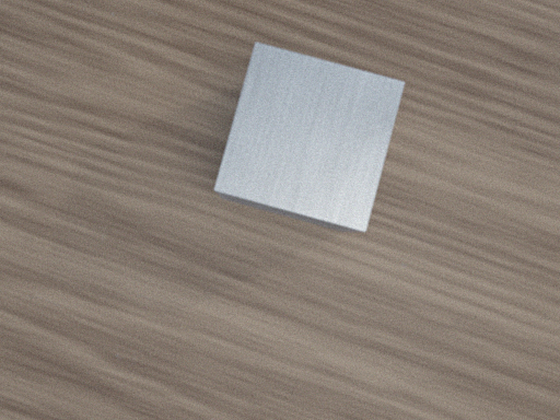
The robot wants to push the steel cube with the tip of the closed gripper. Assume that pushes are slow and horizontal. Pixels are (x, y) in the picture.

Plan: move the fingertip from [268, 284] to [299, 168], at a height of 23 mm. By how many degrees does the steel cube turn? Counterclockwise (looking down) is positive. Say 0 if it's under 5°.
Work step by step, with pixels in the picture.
In the picture, it goes mostly up.
The center of mass is at [303, 146].
The push's line passes through the center of mass.
Pushing up, through the center of mass, slides it with almost no turn.
Answer: 0
